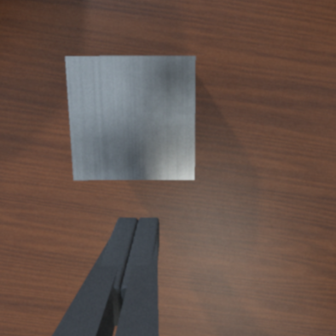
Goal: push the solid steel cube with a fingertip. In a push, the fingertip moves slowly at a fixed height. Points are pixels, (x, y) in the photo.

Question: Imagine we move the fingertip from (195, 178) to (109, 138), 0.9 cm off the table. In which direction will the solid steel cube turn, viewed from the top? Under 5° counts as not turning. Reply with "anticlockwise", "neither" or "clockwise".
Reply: clockwise
